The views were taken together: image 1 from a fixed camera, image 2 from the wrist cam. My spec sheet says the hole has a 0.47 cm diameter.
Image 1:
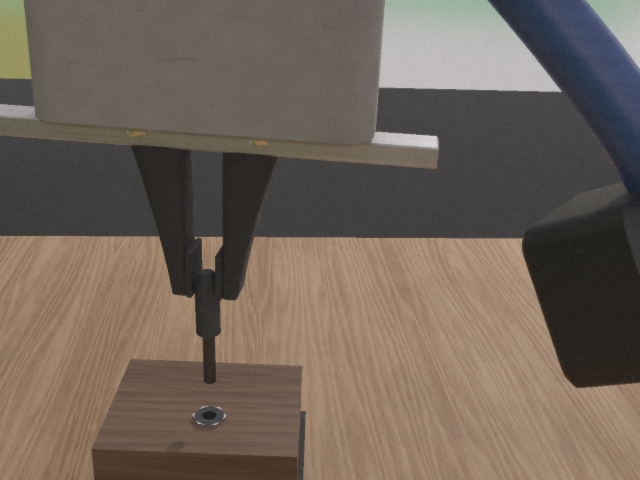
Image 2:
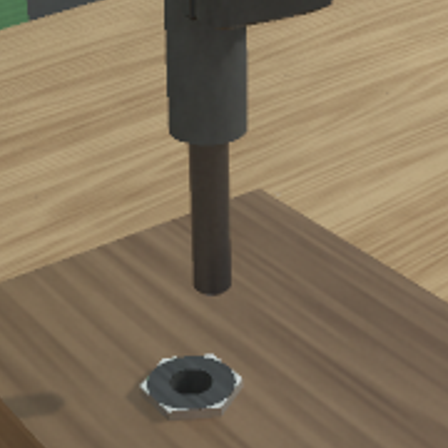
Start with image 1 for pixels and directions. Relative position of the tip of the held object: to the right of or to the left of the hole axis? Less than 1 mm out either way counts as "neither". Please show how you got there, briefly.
Tip at (210, 381), hole at (209, 415)
Gap along the axis ≈ 10.6 mm
Pushed straight in, it lands at (210, 409)
Its miss has a component of 1.3 px right
Scale that way ≈ 3.12 px/mm
Offset = 1.3 / 3.12 = 0.4 mm
=> neither

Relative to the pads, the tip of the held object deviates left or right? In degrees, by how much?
Right, 1°

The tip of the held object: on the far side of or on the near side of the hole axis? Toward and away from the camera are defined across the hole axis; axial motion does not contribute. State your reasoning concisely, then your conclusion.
Image 1: tip at (210, 381), hole at (209, 415)
Image 2: tip at (212, 289), hole at (191, 382)
Let g be the gap along the axis, d the offset away from image 1's camera, and s the offset to the right in image 1
s ≈ 0.4 mm
In image 1 it looks 10.5 mm out along the axis: 0.81 g + 0.58 d = 10.5
In image 2 it looks 2.8 mm across the axis (right is positive): 0.76 d + 0.65 s = 2.8
Solving: g = 10.6 mm, d = 3.3 mm
=> Far side
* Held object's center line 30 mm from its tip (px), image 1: (207, 297)
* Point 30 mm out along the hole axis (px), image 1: (207, 334)
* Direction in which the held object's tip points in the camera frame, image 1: [-0.02, 0.93, 0.37]
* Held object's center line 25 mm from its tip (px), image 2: (206, 61)
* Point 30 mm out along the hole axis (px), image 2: (177, 127)
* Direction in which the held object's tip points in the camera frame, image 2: [0.00, 0.89, 0.45]
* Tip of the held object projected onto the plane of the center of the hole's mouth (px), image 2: (216, 371)
